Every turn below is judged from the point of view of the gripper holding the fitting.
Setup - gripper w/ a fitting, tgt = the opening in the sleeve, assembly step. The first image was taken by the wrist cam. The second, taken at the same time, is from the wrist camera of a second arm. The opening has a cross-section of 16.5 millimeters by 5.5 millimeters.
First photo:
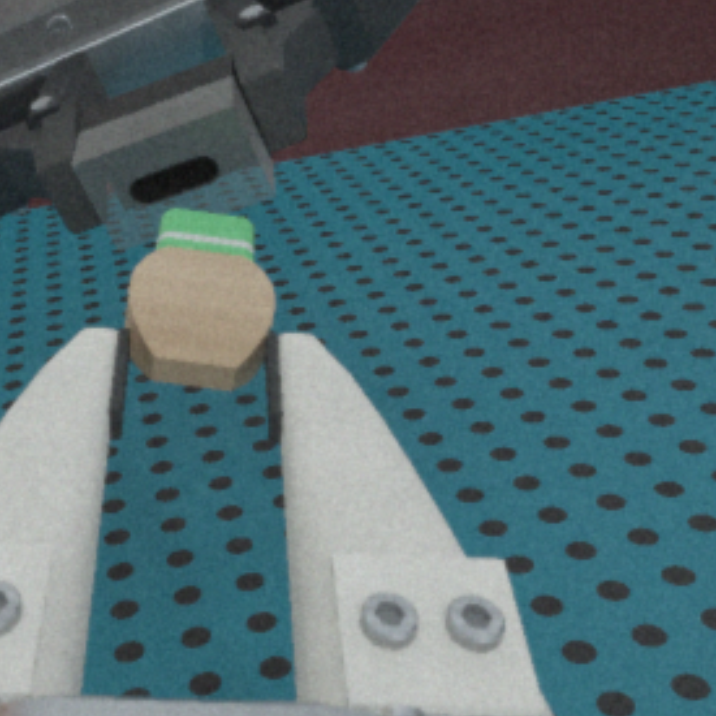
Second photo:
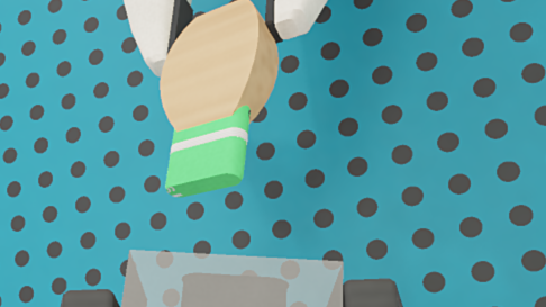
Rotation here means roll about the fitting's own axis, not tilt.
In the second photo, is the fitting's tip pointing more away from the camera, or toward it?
toward
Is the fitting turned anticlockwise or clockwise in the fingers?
clockwise
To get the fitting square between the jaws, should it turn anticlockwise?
yes
